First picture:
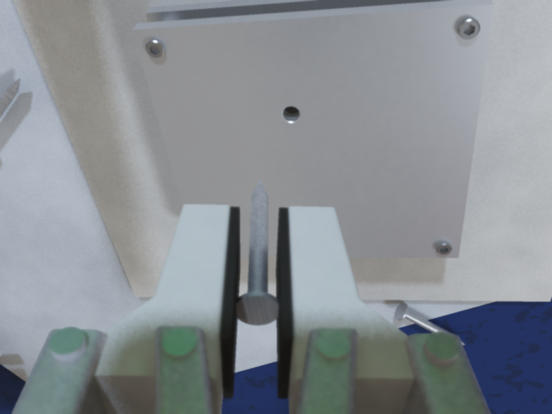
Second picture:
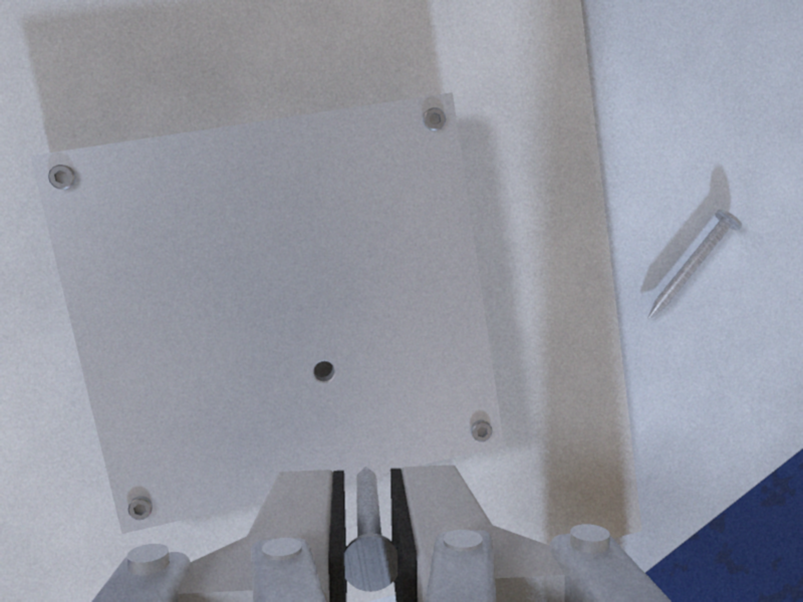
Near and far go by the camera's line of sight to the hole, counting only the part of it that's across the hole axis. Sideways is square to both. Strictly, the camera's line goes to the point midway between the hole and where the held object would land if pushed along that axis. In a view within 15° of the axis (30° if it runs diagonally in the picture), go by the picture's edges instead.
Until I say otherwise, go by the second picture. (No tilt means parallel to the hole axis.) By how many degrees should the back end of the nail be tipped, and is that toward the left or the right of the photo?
7°, toward the right.

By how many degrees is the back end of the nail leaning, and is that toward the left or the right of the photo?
7°, toward the left.

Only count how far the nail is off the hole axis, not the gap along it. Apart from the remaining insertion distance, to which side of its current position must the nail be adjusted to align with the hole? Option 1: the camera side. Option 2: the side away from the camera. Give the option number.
1

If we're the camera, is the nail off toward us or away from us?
away from us

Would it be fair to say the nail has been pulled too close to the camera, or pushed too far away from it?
pushed

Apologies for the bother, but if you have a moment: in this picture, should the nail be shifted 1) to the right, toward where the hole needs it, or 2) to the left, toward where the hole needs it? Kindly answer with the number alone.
2

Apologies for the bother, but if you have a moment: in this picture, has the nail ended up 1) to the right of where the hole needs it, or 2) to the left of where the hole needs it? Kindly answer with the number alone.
1

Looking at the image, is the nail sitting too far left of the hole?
No
